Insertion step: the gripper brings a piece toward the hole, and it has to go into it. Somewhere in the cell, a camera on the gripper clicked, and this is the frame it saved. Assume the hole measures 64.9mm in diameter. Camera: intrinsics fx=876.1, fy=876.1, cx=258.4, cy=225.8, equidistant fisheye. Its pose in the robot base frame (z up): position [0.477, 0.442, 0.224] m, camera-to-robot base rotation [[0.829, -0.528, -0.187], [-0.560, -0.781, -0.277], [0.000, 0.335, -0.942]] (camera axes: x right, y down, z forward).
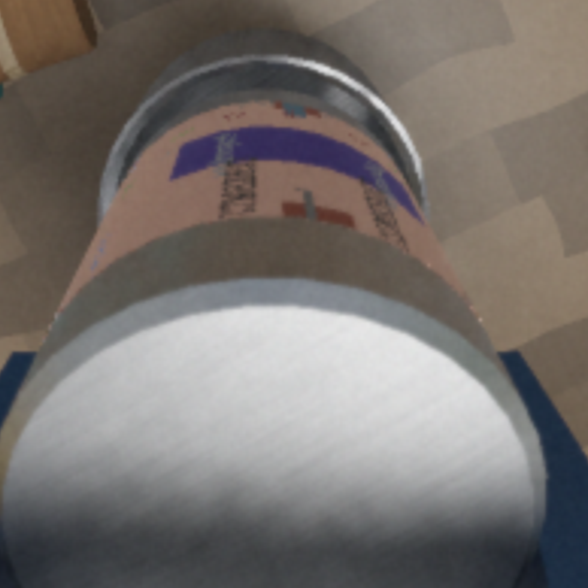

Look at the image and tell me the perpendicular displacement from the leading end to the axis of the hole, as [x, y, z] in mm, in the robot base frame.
[0.0, 0.0, 0.0]

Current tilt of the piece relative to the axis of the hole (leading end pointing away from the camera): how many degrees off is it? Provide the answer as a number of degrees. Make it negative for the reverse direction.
0

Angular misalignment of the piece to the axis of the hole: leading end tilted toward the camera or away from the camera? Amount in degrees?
0°

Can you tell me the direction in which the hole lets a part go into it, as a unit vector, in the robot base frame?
[0.00, 0.00, -1.00]

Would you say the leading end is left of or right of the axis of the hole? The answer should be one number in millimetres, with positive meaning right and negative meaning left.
0.0

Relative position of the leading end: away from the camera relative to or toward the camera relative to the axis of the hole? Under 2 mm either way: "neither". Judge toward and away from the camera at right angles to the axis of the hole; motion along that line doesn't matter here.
neither

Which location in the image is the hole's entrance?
[263, 221]

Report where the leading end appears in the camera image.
[263, 234]

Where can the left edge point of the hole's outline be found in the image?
[113, 223]

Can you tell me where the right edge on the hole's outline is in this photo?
[413, 219]

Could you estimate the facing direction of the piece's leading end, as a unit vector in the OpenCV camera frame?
[0.00, -0.33, 0.94]

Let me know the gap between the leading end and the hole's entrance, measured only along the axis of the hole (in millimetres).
7.9

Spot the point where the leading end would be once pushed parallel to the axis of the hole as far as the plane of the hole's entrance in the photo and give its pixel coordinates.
[263, 221]

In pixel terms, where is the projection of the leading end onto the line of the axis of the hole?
[263, 234]
